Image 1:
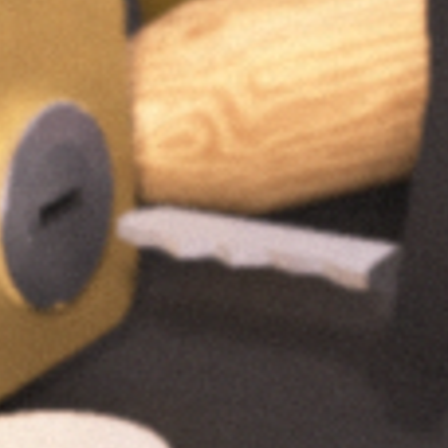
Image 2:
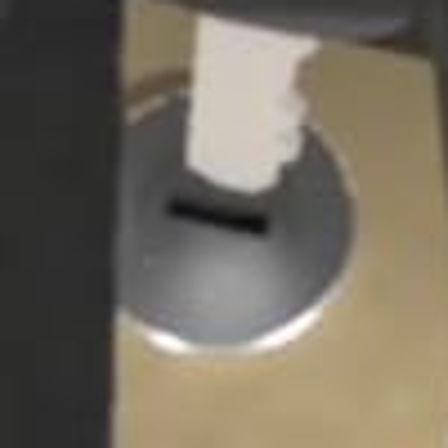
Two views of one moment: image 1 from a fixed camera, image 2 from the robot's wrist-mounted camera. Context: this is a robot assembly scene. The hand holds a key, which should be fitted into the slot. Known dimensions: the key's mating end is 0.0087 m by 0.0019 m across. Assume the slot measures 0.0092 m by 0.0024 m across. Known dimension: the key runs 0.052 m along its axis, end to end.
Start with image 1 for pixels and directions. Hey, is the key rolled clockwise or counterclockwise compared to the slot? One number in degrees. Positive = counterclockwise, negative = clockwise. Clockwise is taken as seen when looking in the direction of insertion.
2

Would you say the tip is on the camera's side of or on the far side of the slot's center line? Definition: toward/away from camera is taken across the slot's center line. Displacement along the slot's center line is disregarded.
Camera's side

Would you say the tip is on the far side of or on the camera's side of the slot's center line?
Camera's side

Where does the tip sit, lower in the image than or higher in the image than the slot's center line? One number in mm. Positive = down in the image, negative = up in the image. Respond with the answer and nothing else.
1

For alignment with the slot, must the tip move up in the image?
Yes

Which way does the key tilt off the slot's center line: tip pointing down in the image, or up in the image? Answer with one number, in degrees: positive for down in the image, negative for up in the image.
-2

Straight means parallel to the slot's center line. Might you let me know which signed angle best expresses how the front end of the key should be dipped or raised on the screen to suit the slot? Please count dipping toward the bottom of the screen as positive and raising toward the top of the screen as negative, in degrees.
+2°

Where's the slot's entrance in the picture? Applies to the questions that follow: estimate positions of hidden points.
[60, 206]

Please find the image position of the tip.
[124, 224]

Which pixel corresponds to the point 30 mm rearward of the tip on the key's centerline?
[362, 265]

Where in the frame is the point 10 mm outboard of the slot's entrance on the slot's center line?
[135, 215]

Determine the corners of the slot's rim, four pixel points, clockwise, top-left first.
[38, 208], [81, 184], [82, 204], [39, 228]

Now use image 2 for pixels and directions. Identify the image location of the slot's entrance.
[217, 215]

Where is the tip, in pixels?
[239, 178]

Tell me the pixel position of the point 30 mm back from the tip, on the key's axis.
[262, 26]

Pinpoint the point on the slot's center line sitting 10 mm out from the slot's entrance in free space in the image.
[218, 177]

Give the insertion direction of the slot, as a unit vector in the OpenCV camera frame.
[0.01, 0.41, 0.91]

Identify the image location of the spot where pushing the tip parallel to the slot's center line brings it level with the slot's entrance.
[237, 213]

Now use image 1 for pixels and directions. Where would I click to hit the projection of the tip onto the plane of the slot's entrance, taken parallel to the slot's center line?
[53, 215]

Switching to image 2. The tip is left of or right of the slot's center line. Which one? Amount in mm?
Right, 2 mm

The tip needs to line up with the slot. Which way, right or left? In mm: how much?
Left, 2 mm
